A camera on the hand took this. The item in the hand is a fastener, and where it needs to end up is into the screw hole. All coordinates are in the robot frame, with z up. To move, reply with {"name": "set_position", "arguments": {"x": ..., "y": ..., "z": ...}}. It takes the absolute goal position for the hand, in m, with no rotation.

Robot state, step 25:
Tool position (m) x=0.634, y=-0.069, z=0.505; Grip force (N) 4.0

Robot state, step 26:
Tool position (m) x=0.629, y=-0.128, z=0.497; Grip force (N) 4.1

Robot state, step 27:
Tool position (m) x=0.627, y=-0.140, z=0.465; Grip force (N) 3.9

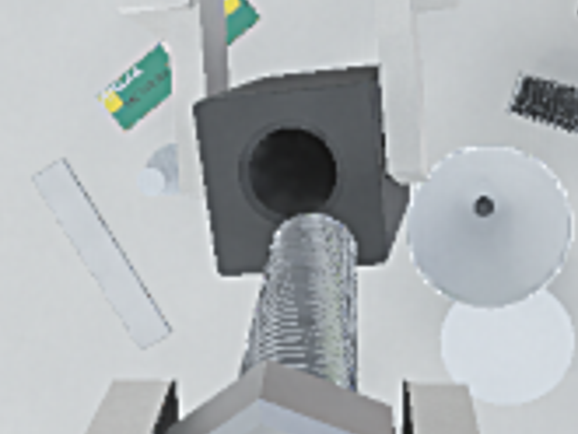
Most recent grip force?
3.9 N
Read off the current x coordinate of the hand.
0.627 m
